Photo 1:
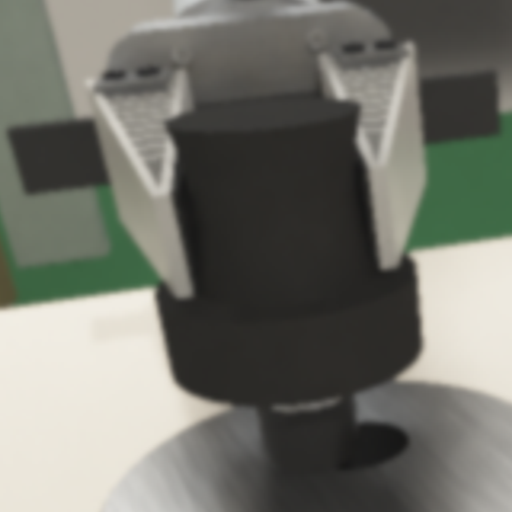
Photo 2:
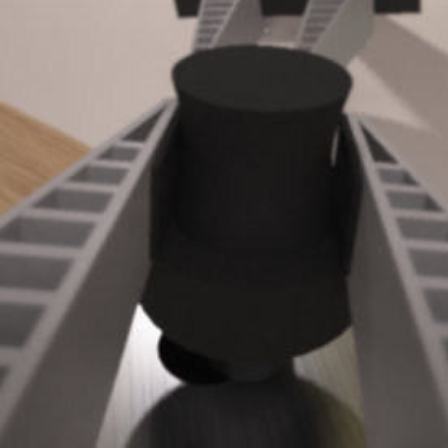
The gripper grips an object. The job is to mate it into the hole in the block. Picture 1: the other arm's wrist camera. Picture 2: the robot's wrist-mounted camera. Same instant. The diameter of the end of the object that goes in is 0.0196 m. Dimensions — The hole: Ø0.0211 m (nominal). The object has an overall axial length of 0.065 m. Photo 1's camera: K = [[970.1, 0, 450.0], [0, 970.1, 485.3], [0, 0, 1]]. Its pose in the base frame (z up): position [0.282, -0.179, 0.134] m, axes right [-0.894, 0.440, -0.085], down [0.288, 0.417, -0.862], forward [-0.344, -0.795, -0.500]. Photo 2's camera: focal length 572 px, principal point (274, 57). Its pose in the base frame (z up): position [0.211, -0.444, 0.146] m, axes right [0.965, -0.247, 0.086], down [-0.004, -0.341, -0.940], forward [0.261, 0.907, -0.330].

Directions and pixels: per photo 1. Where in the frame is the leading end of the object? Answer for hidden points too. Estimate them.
(312, 450)
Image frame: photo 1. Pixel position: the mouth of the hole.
(358, 444)
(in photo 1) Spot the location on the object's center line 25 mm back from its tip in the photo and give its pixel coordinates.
(295, 334)
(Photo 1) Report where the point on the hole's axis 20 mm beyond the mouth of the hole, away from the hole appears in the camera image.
(344, 353)
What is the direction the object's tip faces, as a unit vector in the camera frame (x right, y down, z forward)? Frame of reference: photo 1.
[0.06, 0.87, 0.50]
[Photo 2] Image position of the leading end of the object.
(247, 344)
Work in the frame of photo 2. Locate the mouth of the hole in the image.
(205, 343)
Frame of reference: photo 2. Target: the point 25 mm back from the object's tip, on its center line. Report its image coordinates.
(252, 251)
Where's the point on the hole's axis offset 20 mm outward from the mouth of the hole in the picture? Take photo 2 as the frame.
(209, 269)
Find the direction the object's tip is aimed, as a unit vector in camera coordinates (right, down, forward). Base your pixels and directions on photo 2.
[-0.06, 0.94, 0.33]
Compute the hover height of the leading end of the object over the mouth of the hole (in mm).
0.4 mm
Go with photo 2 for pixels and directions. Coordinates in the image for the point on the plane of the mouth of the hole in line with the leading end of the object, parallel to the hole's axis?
(247, 346)
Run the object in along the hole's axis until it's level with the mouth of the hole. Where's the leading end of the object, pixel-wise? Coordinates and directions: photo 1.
(313, 452)
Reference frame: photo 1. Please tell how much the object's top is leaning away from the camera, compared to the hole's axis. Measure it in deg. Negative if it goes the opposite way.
0
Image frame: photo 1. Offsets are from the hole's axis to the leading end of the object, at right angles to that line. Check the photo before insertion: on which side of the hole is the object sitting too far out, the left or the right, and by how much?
The left, 9.2 mm
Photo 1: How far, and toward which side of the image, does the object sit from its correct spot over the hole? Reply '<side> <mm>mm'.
left 9.2mm
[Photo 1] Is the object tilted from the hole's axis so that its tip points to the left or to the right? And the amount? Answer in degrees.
Left, 2°
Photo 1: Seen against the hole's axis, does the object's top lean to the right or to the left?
Right
